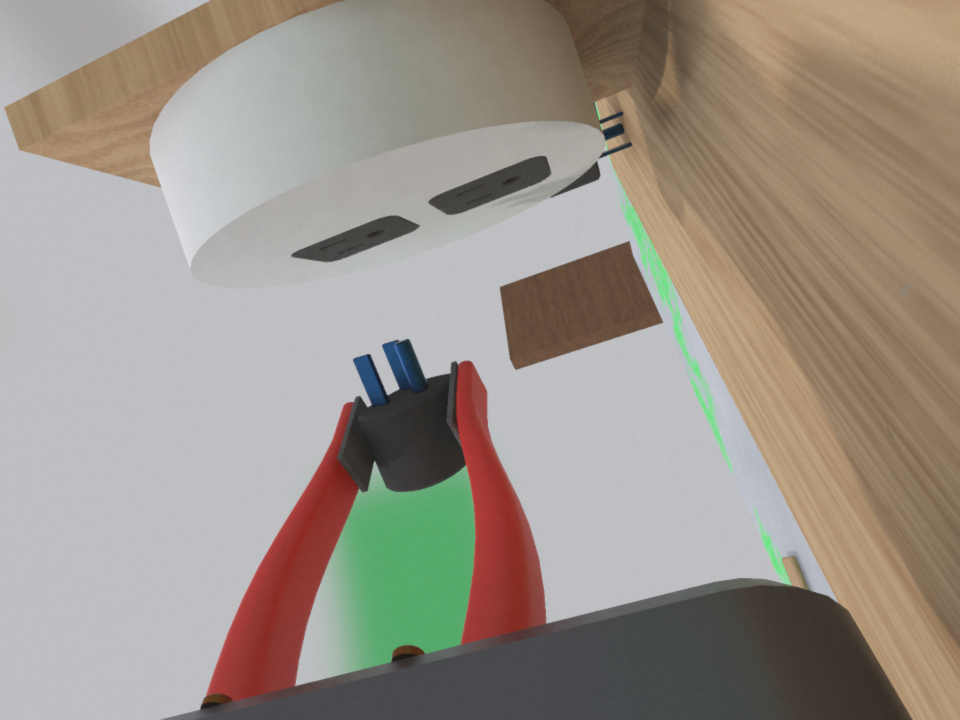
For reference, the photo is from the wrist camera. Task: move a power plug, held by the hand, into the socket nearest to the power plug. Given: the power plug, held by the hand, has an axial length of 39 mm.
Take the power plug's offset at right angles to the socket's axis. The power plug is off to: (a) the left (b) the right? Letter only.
a

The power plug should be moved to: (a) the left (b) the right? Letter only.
b

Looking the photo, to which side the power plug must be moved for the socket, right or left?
Right

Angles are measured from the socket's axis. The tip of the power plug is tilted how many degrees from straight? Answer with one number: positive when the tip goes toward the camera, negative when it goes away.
+7°

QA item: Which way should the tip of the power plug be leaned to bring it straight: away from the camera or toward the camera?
The tip should be leaned 7° away from the camera.

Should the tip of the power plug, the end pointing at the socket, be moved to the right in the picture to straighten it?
Yes

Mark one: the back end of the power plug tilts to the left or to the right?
right
